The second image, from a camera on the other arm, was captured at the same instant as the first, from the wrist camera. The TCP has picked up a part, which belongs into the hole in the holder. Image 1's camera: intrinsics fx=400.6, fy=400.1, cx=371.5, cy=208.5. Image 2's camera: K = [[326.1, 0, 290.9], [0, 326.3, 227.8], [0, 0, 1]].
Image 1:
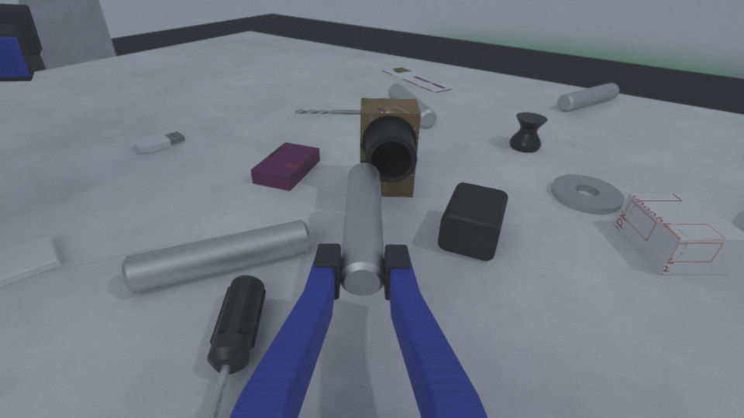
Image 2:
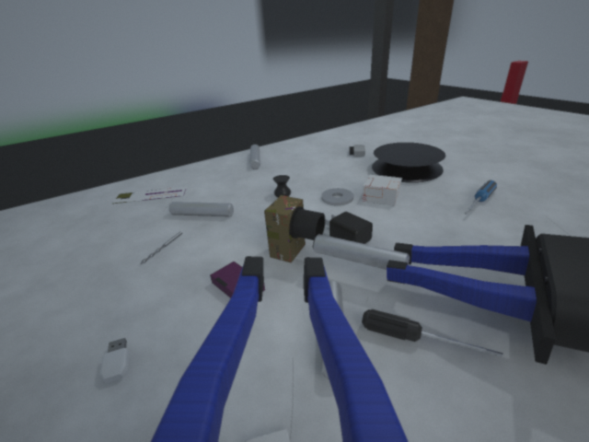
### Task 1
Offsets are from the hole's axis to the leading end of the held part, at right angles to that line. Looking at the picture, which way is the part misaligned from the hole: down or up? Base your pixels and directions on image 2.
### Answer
Down

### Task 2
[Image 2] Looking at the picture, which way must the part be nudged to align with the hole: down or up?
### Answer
Up

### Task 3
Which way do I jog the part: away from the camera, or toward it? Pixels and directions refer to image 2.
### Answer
away
